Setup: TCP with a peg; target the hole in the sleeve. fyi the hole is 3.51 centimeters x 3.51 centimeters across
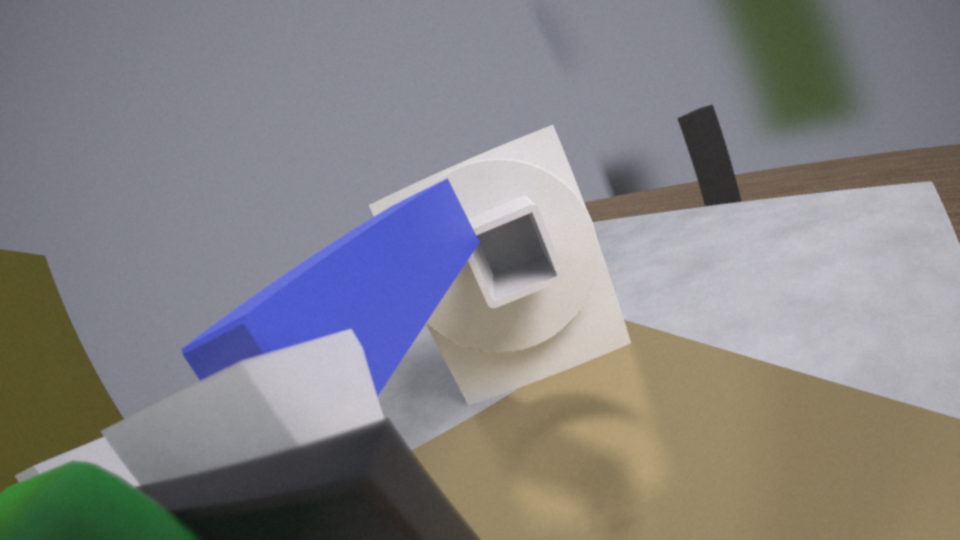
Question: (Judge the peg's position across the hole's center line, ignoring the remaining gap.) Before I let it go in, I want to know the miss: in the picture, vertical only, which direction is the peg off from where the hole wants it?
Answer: Up
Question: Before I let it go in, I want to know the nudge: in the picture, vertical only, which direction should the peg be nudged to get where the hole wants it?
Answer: Down
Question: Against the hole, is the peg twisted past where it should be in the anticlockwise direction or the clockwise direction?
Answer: anticlockwise
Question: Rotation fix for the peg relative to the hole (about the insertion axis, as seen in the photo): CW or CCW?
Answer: CW
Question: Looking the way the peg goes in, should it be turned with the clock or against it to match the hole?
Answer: With it
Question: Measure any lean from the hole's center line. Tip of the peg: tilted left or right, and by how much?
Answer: Right by 11°
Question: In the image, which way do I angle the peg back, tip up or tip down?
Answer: Tip down
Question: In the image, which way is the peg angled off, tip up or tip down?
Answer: Tip up
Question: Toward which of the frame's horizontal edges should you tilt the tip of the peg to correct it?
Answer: Toward the bottom edge
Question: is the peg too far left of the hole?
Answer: yes
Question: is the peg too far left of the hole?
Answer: yes
